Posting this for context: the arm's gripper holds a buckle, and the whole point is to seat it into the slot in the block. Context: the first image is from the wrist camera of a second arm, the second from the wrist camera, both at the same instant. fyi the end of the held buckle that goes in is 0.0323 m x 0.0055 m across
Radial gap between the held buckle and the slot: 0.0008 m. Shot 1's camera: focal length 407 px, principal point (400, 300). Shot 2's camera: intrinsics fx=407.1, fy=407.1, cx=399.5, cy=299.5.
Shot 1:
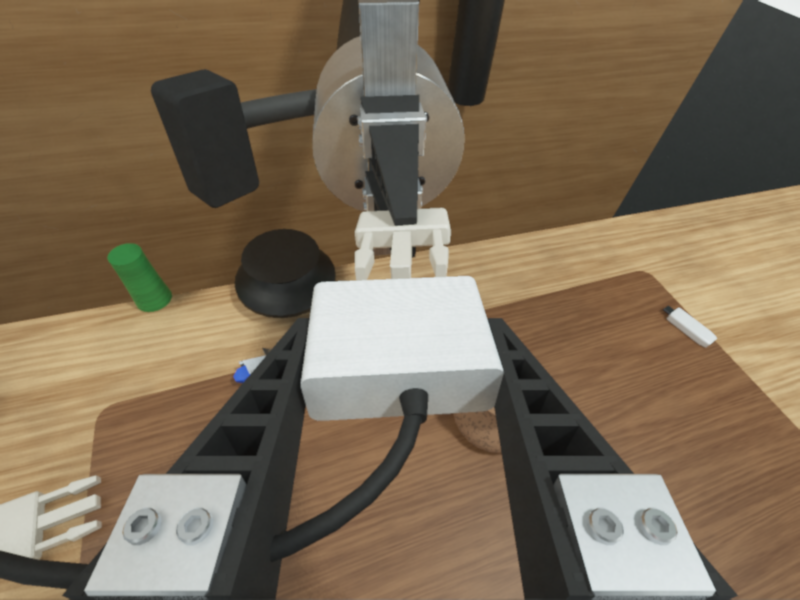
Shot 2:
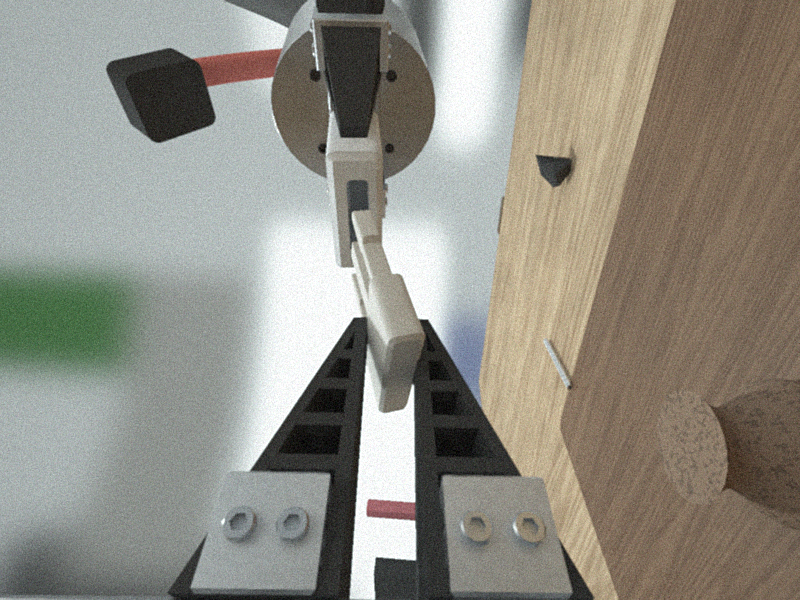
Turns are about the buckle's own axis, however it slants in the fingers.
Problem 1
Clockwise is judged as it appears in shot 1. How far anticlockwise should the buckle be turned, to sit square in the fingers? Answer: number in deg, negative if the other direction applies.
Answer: -4
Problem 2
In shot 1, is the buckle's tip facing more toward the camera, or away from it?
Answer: toward
